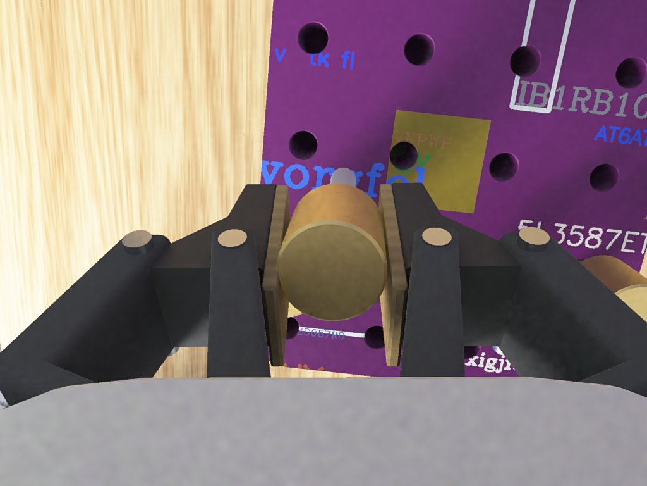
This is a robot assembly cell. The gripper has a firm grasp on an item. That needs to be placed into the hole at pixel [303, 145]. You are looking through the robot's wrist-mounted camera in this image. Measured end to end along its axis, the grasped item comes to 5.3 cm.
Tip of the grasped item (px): [343, 179]
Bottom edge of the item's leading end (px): [343, 191]
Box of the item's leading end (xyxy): [330, 167, 355, 191]
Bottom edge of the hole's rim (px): [303, 159]
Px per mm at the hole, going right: 3.9
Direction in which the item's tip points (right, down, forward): [0.07, -0.38, 0.92]
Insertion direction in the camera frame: [0.03, -0.30, 0.95]
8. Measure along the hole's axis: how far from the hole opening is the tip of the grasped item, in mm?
Unclear when looking along the axis: probably 0 to 14 mm. A side view would help.
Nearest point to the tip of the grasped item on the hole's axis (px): [300, 151]
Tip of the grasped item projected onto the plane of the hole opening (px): [343, 171]
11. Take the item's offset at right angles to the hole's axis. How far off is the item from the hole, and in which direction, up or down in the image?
6.8 mm down
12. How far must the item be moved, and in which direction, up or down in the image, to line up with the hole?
6.8 mm up
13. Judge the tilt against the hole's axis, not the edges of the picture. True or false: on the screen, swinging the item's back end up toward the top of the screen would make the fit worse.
False
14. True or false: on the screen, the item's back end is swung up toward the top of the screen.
False
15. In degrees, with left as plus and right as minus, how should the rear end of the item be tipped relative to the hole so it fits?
-2°
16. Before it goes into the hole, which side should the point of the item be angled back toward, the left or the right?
It should be angled back toward the left.
